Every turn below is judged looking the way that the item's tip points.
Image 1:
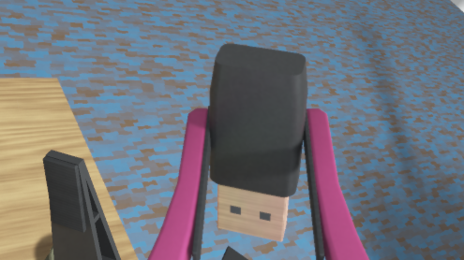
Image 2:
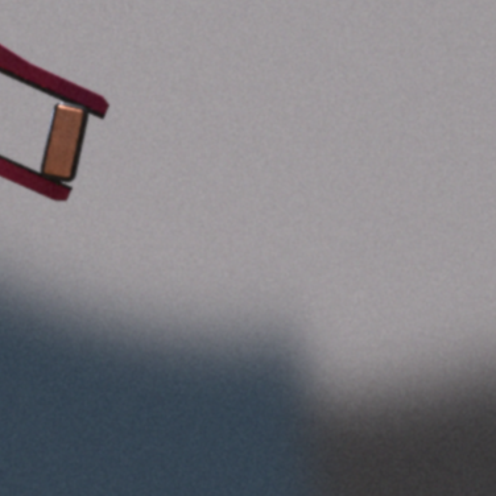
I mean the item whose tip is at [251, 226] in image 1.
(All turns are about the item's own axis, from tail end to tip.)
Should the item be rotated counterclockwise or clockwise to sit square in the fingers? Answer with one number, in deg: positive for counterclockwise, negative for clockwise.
+12
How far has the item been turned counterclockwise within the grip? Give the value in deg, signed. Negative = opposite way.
-12
